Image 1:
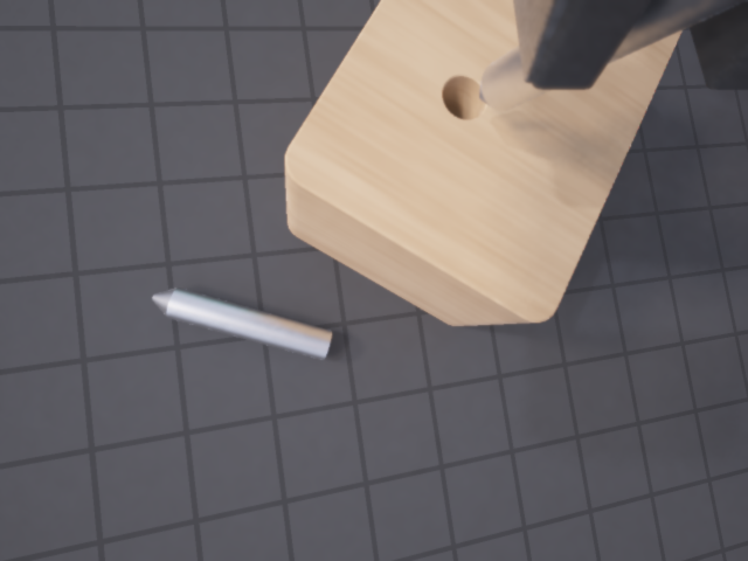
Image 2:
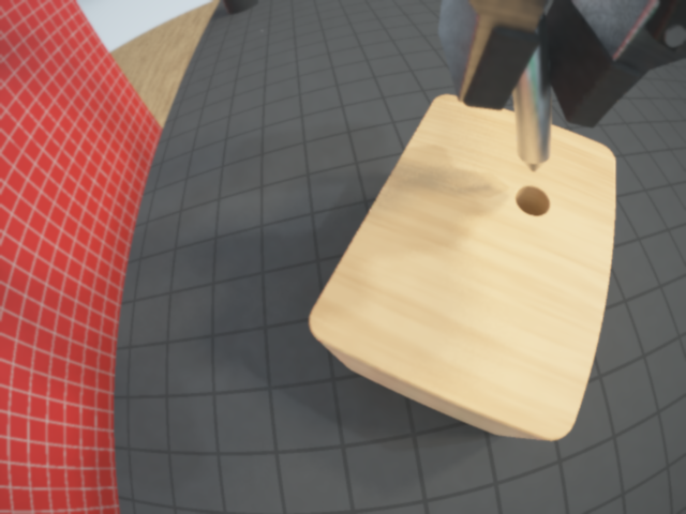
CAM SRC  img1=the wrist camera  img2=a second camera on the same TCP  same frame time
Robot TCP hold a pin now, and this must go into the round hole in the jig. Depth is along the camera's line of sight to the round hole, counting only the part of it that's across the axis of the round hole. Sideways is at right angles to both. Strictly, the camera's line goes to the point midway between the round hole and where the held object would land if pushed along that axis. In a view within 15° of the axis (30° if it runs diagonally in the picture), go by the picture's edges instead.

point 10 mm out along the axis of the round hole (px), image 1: (484, 70)
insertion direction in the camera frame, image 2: [0.18, 0.46, 0.87]
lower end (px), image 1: (483, 96)
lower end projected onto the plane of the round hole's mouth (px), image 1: (467, 116)
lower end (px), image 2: (533, 169)
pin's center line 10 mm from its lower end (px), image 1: (516, 78)
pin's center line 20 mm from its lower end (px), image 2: (532, 105)
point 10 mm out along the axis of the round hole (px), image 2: (542, 177)
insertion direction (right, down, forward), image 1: [-0.18, 0.10, 0.98]

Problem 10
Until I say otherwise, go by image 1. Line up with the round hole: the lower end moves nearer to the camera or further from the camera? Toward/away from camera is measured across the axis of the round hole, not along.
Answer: further

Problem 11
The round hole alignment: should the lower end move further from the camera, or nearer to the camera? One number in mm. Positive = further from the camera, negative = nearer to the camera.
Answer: 3.5
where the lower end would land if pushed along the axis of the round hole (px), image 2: (526, 187)
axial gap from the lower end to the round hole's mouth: 8.2 mm
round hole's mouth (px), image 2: (532, 200)

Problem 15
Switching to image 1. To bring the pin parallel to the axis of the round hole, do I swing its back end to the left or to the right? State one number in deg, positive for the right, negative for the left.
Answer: -15

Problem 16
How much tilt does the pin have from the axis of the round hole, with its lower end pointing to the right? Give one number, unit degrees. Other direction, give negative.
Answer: -15
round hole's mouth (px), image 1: (464, 97)
